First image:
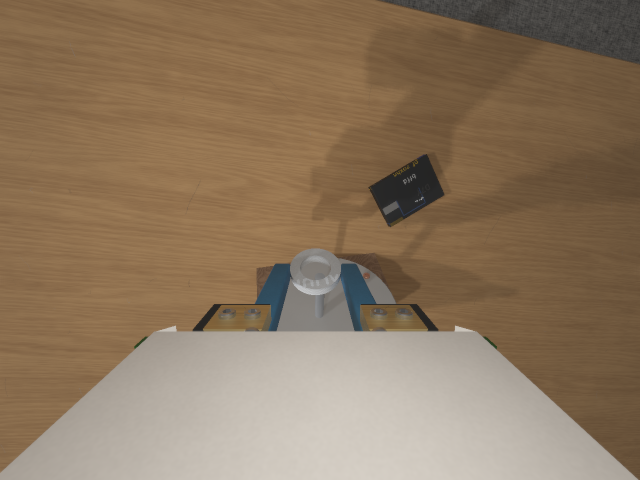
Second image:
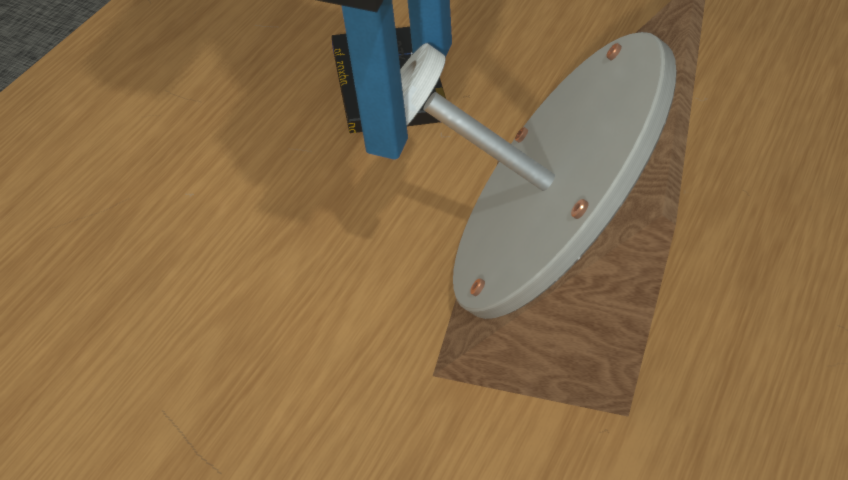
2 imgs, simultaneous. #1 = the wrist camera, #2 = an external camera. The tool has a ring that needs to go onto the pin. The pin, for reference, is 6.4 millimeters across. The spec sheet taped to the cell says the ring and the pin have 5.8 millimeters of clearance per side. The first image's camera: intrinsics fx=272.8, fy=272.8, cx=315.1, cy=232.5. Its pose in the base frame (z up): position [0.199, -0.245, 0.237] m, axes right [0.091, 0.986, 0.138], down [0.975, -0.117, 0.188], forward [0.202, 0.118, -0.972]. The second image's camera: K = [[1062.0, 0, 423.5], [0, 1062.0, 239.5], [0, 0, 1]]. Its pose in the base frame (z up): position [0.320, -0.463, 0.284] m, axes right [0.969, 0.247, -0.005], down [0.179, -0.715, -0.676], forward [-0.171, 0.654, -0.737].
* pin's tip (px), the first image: [319, 277]
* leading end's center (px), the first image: [315, 273]
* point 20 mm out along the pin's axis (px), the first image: [320, 255]
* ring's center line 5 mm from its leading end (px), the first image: [315, 268]
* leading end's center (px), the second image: [415, 98]
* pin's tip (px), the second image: [429, 100]
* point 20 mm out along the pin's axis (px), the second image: [374, 63]
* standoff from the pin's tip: 4.3 mm
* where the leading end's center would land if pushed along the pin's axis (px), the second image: [427, 106]
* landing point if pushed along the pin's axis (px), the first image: [315, 278]
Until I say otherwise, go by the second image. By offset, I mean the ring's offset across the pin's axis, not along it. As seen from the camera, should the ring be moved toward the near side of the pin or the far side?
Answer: far
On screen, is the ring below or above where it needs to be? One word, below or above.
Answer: below
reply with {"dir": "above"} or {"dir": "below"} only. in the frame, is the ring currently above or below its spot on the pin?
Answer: {"dir": "below"}
